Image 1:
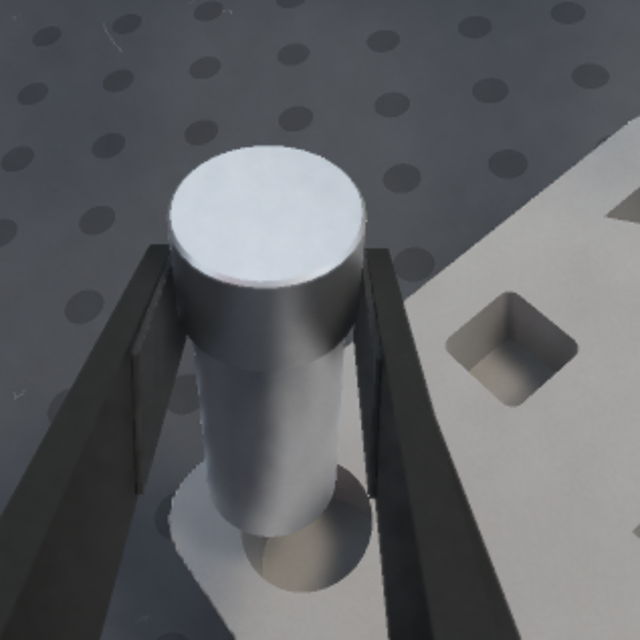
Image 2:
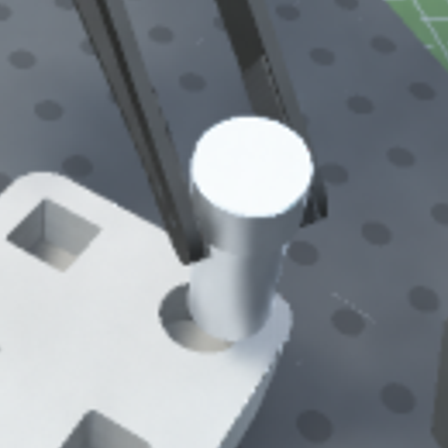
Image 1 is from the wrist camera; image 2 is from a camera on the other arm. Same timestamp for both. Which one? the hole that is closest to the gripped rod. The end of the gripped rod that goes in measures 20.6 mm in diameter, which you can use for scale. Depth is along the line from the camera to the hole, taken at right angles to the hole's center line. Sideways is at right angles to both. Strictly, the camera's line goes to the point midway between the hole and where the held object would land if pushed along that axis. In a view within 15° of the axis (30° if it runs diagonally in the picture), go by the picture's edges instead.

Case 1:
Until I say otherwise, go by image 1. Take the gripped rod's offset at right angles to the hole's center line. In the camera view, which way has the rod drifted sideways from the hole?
To the left
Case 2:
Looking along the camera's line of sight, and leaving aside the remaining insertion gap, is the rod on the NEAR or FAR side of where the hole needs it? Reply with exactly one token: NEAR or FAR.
FAR
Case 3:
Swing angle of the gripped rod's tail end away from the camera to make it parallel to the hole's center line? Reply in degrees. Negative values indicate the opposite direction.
-1
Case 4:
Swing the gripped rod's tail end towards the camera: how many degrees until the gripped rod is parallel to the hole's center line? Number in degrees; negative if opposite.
1
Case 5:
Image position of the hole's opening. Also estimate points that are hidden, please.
(306, 522)
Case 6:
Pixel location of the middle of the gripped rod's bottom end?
(271, 474)
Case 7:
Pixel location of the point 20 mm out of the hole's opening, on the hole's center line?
(283, 470)
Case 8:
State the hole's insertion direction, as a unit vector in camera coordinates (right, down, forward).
[0.16, 0.67, 0.72]
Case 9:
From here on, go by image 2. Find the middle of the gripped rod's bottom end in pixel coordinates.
(229, 302)
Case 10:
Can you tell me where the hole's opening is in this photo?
(201, 316)
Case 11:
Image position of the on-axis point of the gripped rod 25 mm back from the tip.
(238, 251)
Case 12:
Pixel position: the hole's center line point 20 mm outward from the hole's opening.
(216, 268)
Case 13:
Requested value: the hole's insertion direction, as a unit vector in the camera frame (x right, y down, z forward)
[-0.11, 0.65, 0.75]
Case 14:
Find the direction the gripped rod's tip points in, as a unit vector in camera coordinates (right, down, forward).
[0.02, 0.52, 0.85]
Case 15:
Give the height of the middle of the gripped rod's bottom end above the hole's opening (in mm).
10
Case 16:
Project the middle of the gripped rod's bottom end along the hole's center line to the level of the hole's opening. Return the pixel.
(222, 325)
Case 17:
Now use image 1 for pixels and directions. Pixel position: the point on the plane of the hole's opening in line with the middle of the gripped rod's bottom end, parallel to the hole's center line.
(283, 499)
